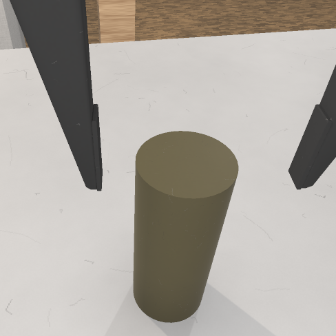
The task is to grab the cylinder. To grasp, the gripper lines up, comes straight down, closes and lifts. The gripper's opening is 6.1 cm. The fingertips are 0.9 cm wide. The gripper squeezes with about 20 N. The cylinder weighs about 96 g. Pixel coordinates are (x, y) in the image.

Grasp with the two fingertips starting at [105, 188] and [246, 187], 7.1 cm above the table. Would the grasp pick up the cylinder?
Yes.
